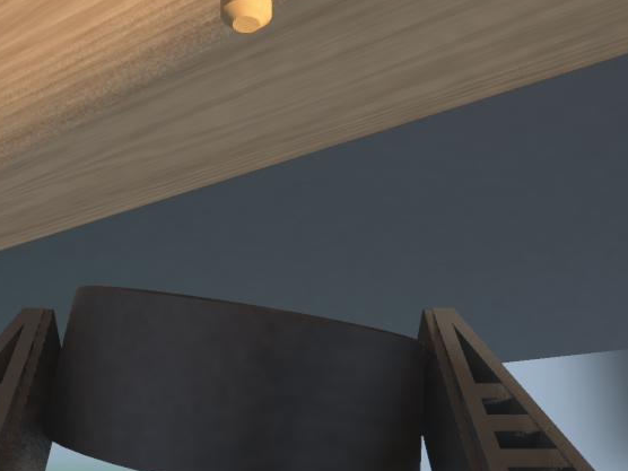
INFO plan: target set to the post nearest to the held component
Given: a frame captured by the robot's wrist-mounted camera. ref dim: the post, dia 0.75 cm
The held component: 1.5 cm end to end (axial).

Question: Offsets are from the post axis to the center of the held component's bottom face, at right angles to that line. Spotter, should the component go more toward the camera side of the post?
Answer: Yes
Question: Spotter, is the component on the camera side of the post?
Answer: No
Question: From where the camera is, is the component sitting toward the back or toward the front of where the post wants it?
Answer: back
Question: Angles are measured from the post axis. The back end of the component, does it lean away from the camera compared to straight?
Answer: Yes
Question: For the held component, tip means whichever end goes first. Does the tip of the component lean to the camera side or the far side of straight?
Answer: It leans to the camera side, by 10°.
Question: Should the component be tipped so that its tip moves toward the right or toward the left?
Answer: Its tip should move toward the left.
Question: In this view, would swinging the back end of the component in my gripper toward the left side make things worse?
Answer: Yes
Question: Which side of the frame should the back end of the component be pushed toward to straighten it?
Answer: Right
